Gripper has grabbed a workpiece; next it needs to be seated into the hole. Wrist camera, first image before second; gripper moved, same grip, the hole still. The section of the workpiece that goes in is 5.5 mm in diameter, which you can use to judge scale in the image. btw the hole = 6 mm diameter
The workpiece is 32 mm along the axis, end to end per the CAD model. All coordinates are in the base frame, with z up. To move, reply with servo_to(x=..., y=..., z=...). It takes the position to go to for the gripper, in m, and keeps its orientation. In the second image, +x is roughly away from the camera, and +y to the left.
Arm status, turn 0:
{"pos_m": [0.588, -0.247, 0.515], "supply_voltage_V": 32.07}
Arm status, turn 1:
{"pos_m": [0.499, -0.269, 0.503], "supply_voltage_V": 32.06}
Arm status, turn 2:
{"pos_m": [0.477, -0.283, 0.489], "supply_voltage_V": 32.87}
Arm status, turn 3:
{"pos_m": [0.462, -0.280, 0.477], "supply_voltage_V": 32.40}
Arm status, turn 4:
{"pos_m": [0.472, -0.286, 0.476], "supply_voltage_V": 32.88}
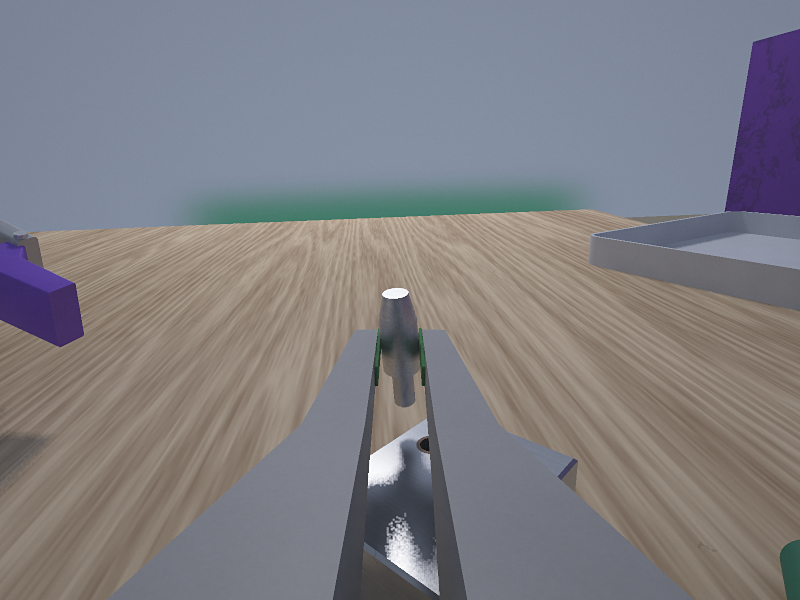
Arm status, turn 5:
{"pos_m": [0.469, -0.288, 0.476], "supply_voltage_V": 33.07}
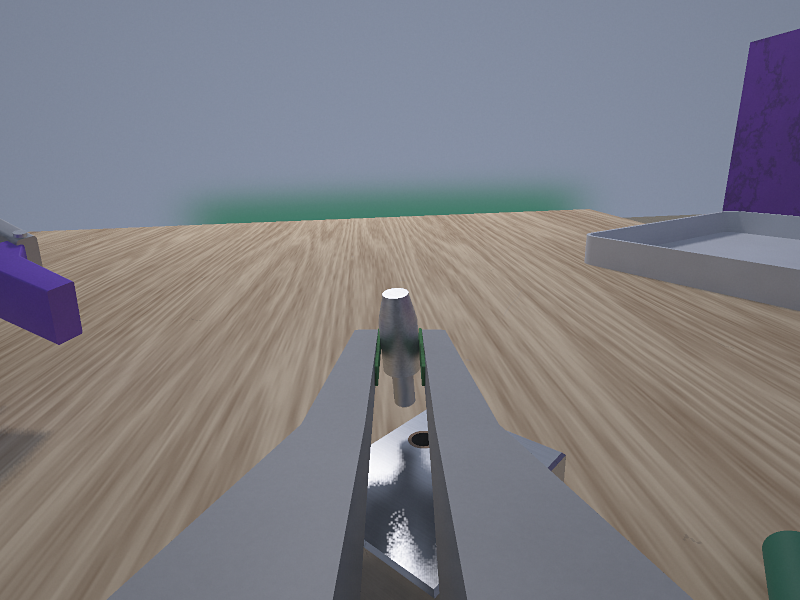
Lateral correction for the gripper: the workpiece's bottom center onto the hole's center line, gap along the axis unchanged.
servo_to(x=0.463, y=-0.293, z=0.476)
